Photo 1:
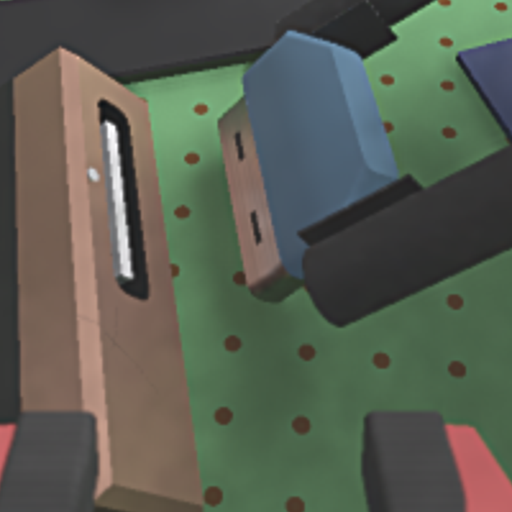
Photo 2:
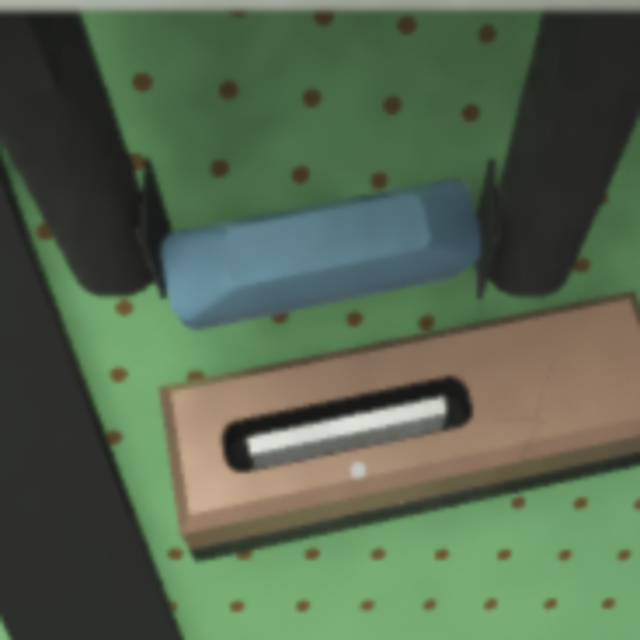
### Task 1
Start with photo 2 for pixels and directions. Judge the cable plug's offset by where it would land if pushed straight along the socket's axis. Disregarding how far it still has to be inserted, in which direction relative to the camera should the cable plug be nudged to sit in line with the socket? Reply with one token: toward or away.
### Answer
toward
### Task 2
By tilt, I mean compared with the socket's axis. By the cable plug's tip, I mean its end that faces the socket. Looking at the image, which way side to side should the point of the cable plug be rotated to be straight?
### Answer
Right
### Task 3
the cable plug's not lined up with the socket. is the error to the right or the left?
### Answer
to the left
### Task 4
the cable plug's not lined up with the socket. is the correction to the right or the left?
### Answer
to the right
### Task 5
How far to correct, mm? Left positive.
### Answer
-4 mm
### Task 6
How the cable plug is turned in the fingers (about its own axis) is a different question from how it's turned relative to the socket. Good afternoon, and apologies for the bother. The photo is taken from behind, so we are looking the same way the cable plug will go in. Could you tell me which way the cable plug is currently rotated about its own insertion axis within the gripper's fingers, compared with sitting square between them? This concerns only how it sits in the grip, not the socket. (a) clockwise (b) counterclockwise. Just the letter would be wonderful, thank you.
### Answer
b
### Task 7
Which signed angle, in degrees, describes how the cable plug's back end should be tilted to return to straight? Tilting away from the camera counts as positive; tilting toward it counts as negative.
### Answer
+16°
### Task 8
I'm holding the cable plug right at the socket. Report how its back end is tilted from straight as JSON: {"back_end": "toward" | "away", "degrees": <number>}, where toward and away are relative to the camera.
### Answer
{"back_end": "toward", "degrees": 16}
